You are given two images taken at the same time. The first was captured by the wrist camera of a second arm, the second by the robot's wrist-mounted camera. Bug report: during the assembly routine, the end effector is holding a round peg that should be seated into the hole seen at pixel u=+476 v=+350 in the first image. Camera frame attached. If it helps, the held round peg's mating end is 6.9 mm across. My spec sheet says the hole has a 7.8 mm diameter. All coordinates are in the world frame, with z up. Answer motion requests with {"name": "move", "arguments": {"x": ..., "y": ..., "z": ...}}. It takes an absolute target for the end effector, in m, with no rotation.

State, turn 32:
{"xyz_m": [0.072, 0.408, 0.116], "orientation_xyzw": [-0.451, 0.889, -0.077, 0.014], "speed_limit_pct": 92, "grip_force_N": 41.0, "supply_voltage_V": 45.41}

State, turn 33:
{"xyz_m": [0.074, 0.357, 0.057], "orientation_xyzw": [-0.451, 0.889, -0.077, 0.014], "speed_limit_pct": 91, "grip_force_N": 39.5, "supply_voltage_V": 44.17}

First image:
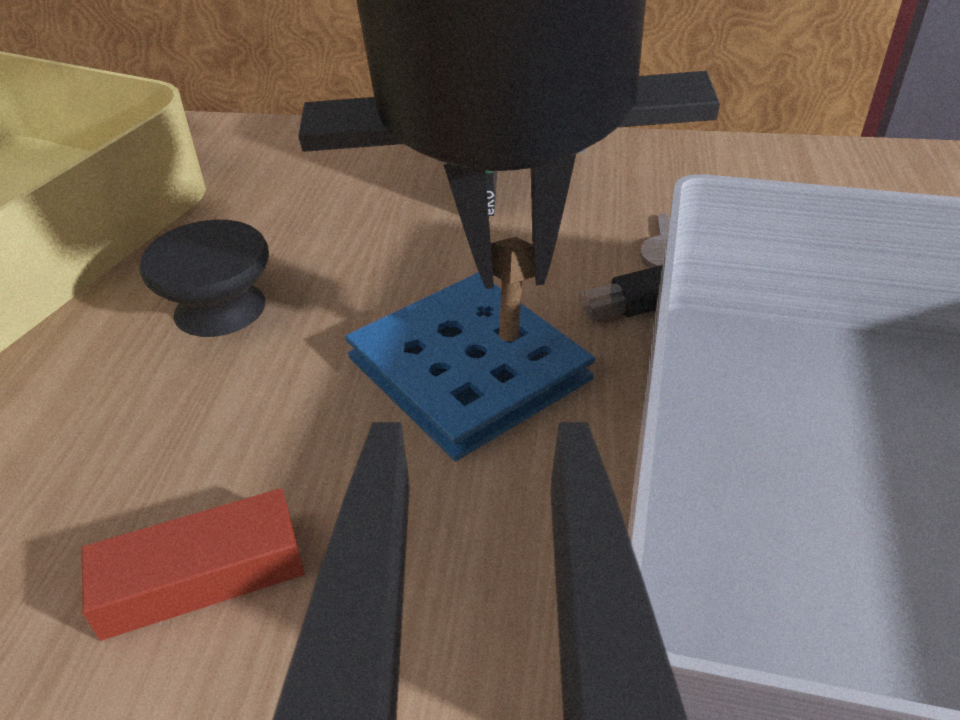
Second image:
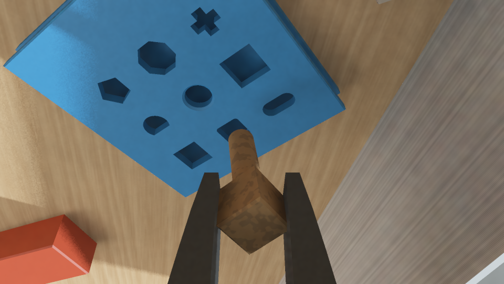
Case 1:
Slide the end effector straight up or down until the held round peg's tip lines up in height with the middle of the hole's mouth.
{"name": "move", "arguments": {"x": 0.074, "y": 0.357, "z": 0.046}}
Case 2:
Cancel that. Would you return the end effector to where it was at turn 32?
{"name": "move", "arguments": {"x": 0.072, "y": 0.408, "z": 0.116}}
